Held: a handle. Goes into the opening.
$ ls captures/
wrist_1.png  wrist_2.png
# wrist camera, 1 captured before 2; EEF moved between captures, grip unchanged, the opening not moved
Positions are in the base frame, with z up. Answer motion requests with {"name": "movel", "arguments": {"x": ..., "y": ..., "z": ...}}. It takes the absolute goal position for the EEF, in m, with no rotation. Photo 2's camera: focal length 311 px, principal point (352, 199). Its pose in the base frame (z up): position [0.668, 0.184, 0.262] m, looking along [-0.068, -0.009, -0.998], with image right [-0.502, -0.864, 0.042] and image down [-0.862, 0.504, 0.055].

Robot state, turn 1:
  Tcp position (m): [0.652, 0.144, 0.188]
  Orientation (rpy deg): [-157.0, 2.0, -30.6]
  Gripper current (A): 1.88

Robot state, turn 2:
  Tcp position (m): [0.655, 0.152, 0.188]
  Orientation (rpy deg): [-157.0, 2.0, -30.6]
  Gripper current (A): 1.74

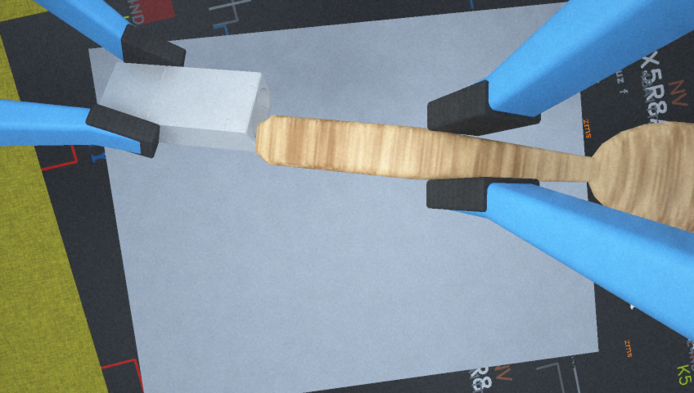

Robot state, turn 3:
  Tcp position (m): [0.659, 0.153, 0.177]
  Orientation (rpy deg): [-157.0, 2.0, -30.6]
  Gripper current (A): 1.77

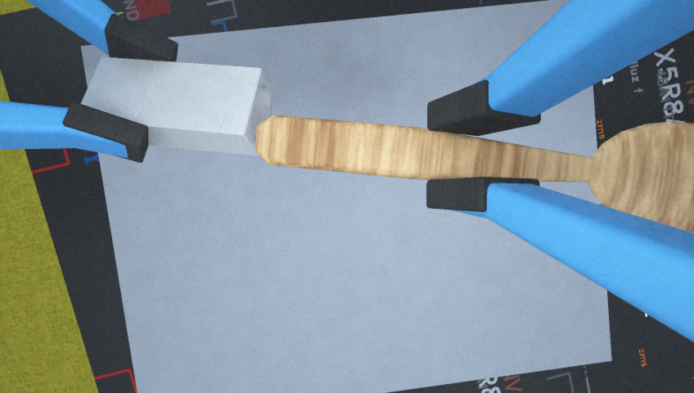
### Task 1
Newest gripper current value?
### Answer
1.77 A
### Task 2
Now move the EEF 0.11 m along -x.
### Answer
{"name": "movel", "arguments": {"x": 0.549, "y": 0.153, "z": 0.177}}
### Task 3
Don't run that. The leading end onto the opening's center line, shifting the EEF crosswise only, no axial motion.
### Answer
{"name": "movel", "arguments": {"x": 0.666, "y": 0.145, "z": 0.163}}
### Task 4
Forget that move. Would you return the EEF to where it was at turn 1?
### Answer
{"name": "movel", "arguments": {"x": 0.652, "y": 0.144, "z": 0.188}}
